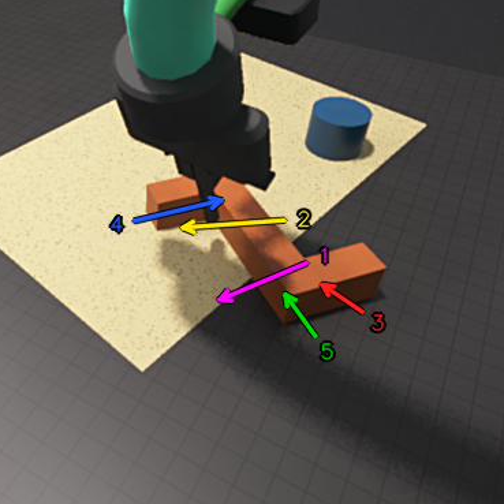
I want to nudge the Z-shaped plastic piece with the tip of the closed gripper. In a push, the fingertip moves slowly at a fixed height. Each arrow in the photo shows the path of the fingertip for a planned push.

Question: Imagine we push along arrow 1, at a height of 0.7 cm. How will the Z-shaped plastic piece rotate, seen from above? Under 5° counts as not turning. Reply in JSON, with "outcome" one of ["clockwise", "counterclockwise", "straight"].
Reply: {"outcome": "clockwise"}

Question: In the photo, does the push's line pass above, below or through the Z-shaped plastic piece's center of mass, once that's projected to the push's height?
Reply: Below it

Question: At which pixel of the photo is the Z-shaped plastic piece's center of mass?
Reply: (253, 236)

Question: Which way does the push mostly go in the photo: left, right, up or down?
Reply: left

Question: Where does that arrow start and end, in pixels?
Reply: From (306, 263) to (219, 299)
